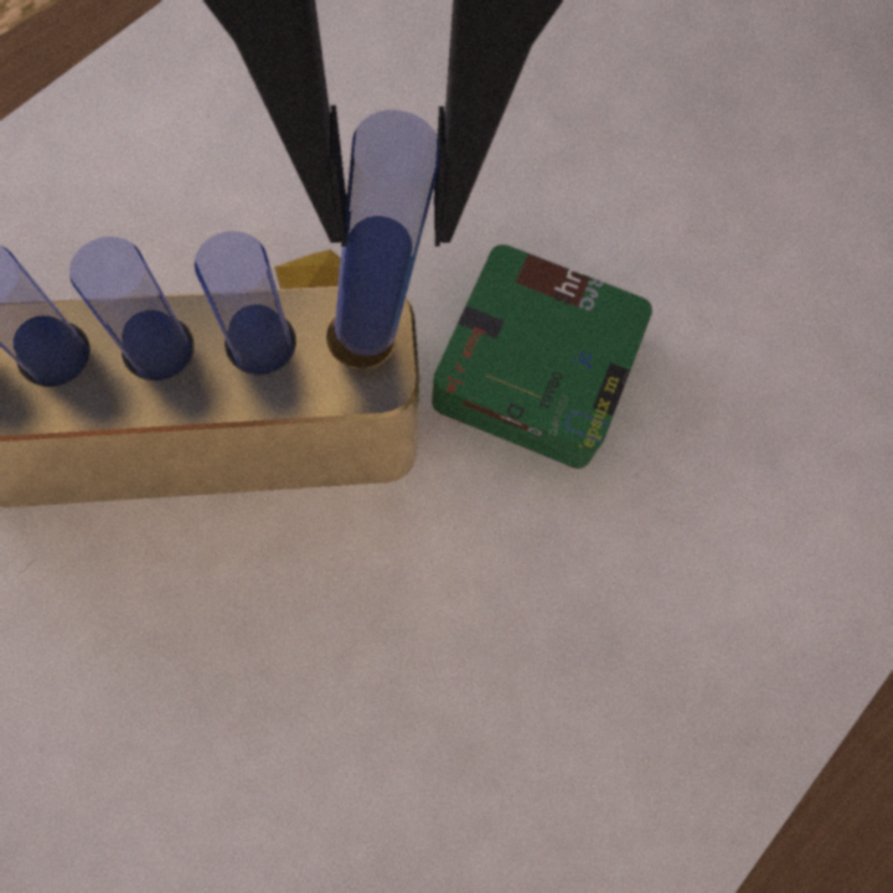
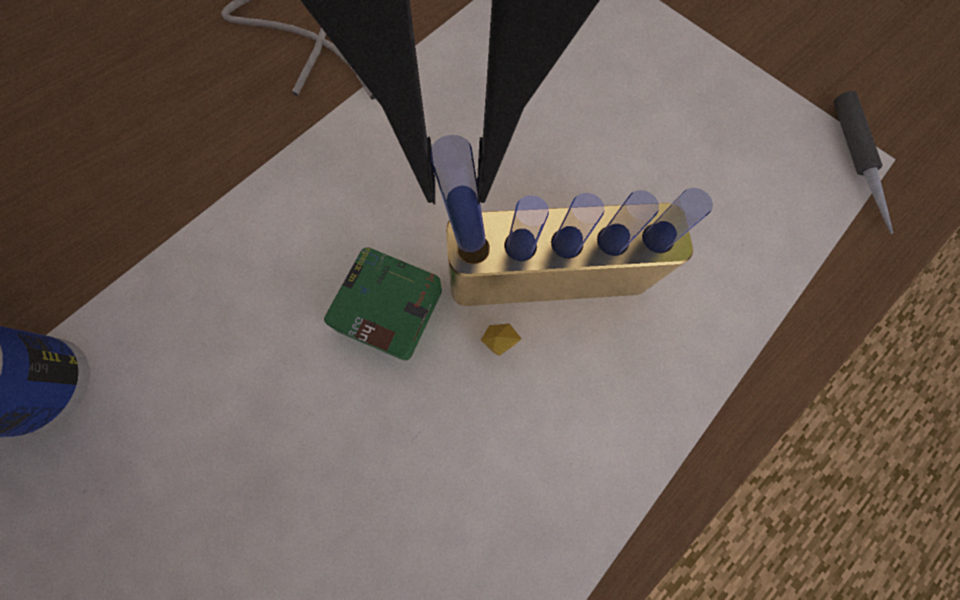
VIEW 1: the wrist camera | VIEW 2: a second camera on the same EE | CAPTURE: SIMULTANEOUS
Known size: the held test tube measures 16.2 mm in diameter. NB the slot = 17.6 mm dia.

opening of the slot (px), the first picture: [361, 336]
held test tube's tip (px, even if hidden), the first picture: [365, 328]
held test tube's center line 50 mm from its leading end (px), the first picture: [383, 224]
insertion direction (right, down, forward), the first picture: [-0.04, 0.31, 0.95]
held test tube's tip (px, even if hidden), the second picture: [471, 239]
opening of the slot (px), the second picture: [473, 248]
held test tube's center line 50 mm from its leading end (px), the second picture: [459, 189]
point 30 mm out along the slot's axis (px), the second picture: [474, 224]
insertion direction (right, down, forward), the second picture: [-0.05, 0.28, 0.96]
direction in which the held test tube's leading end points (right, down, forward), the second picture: [0.07, 0.29, 0.95]
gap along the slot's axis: 8.7 mm
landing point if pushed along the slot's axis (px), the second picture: [470, 245]
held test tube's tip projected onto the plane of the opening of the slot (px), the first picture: [367, 342]

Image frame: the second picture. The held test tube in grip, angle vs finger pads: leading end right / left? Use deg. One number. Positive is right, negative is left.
7

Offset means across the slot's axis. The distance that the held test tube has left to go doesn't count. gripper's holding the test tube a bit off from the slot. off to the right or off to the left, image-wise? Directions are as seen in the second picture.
to the left

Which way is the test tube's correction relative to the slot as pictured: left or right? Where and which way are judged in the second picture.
Right

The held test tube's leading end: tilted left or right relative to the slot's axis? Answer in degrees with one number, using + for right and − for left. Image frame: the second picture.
7

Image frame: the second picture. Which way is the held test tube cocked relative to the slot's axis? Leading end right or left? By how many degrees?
right, 7°

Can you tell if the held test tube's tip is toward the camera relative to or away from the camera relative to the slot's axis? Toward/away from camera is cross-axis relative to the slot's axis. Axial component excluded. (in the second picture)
away

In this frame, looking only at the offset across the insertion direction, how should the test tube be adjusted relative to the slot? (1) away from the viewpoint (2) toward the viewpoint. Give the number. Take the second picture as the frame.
2
